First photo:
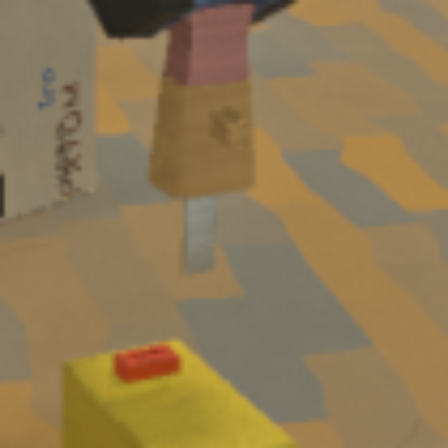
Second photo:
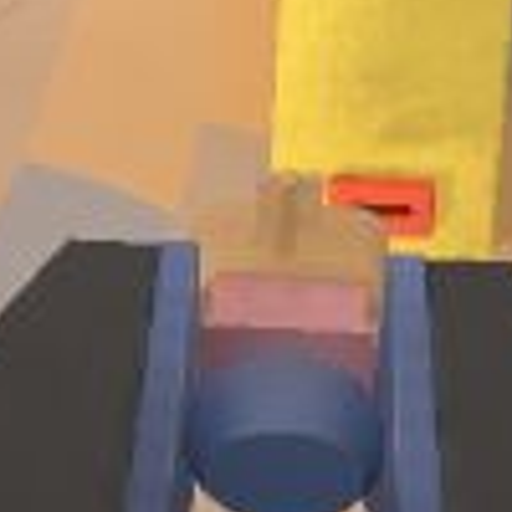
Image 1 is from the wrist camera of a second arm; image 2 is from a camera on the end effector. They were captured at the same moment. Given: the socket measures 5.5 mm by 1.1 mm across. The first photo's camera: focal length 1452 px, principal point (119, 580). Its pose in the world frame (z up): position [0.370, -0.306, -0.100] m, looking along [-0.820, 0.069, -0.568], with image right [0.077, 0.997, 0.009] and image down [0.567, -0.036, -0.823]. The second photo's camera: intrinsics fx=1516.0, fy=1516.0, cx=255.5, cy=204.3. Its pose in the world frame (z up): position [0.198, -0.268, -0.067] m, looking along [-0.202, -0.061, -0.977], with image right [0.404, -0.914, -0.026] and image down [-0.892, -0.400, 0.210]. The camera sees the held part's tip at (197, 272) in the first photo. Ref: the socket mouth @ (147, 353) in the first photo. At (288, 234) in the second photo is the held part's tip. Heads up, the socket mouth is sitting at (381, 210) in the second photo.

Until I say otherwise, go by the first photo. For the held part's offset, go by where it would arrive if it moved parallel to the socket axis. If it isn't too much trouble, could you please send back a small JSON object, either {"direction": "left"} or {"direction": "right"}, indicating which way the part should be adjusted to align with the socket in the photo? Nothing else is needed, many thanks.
{"direction": "left"}

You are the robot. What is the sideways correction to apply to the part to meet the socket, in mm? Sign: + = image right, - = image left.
-7.0 mm

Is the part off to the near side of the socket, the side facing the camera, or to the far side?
far

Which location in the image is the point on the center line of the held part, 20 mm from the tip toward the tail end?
(203, 134)

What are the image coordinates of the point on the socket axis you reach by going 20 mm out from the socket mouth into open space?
(149, 223)

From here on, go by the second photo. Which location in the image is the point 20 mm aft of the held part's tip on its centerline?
(287, 304)

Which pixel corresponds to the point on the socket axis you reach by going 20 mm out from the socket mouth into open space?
(396, 269)

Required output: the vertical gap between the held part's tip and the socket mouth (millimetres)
11.4 mm

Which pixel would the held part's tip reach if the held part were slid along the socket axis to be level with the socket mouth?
(289, 204)

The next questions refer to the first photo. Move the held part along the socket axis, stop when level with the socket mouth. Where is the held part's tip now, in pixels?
(194, 344)

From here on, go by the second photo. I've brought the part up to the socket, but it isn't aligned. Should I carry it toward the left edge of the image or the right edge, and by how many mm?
The right edge, 7.9 mm

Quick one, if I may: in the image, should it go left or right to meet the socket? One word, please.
right
